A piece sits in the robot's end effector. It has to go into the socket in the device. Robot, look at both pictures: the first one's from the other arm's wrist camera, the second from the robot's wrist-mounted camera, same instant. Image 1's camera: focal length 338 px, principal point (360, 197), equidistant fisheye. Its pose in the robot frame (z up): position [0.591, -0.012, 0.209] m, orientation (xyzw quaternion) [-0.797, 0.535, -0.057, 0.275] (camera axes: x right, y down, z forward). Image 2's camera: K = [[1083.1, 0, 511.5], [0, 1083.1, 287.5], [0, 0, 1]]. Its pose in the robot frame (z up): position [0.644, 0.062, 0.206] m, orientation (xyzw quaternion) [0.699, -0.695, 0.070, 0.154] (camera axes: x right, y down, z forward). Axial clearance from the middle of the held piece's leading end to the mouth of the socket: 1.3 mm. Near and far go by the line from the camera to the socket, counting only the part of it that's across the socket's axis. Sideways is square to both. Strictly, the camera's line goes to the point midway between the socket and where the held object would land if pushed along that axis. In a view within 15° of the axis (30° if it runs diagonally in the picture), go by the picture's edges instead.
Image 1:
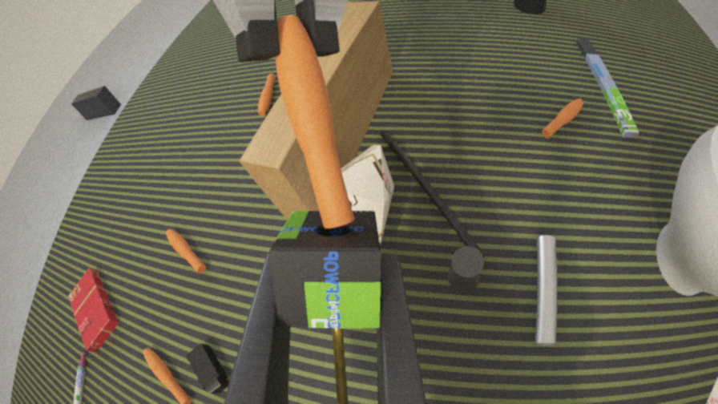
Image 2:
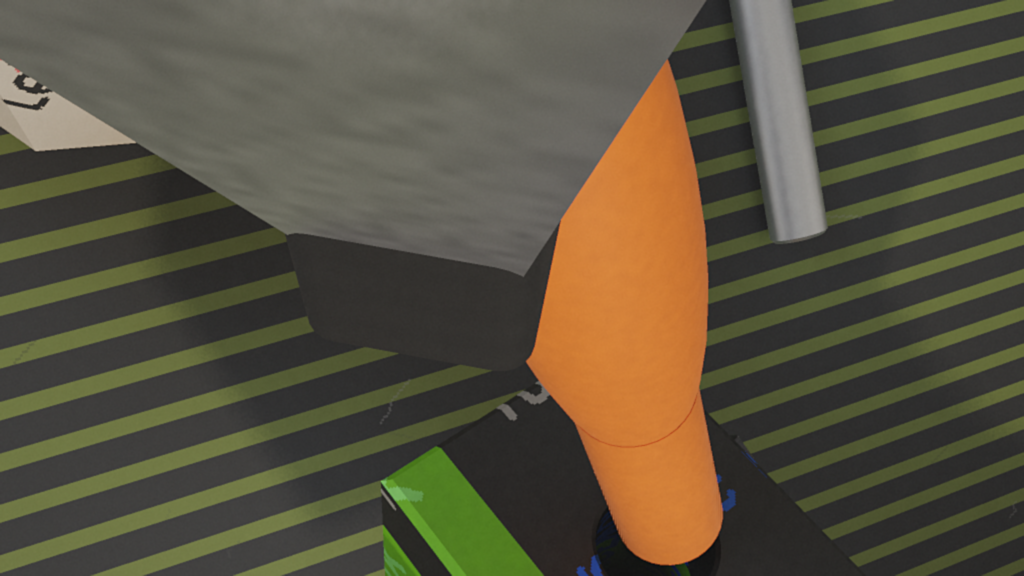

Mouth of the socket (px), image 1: (333, 229)
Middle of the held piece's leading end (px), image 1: (339, 223)
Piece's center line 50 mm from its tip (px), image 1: (292, 44)
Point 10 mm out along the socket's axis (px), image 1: (331, 192)
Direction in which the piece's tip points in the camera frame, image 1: [0.26, 0.96, 0.08]
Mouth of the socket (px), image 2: (656, 542)
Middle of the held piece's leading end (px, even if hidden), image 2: (669, 515)
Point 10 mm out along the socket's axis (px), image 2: (682, 483)
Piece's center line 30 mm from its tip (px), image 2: (605, 297)
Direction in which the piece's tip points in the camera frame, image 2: [0.23, 0.57, 0.79]
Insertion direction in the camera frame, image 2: [-0.08, 0.59, 0.80]
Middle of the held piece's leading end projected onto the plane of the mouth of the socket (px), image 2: (665, 522)
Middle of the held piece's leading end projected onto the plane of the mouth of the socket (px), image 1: (339, 228)
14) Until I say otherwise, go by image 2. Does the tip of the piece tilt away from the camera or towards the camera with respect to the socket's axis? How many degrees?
Away, 9°
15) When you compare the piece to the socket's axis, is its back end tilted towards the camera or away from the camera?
Towards
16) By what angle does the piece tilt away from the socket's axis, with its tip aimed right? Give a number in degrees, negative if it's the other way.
15
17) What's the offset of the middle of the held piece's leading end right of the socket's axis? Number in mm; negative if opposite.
0
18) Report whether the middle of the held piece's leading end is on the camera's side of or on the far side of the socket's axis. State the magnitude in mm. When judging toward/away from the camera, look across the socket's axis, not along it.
Far side, 2 mm
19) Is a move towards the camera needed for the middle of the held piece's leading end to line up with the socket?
Yes
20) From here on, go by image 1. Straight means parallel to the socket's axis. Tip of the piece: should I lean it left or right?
Left.
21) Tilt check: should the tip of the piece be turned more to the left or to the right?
left
